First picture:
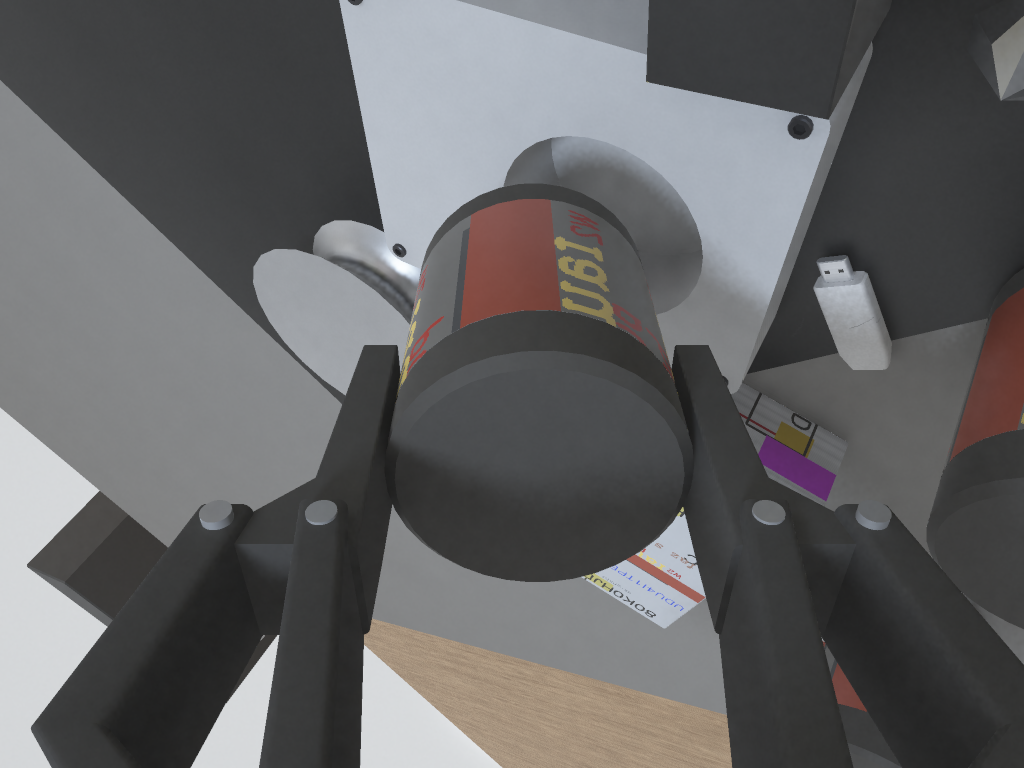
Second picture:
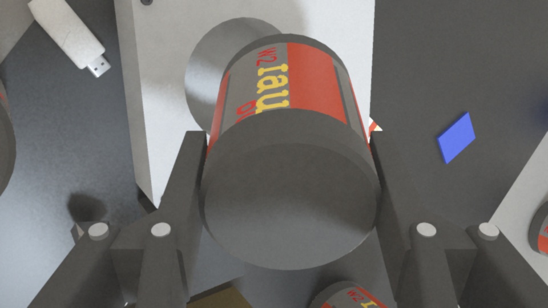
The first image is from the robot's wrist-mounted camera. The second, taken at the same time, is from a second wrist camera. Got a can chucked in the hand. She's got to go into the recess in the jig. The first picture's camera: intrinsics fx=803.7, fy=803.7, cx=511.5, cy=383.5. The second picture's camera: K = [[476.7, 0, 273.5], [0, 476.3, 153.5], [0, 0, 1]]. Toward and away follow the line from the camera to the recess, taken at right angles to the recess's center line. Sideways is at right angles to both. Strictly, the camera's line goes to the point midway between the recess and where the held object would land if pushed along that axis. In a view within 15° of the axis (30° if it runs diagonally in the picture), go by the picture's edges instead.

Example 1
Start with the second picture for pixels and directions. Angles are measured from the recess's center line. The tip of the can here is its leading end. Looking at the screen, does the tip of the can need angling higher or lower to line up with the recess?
Lower
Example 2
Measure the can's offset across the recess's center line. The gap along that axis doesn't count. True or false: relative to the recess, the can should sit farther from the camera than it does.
False
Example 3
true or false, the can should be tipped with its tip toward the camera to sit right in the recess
true
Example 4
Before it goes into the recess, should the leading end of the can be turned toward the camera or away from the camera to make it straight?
toward
